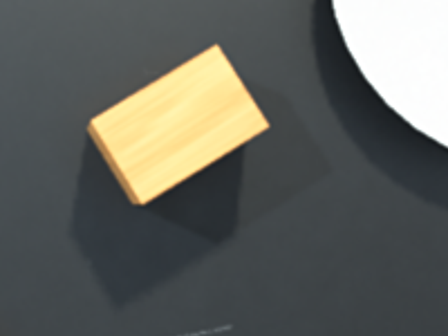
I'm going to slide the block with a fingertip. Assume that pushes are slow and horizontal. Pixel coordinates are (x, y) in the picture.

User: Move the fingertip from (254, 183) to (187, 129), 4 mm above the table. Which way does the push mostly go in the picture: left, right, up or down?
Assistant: left

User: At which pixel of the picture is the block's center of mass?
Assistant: (173, 127)

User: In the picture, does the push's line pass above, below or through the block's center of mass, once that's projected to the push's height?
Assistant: Above it

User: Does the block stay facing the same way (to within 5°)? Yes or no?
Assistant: No
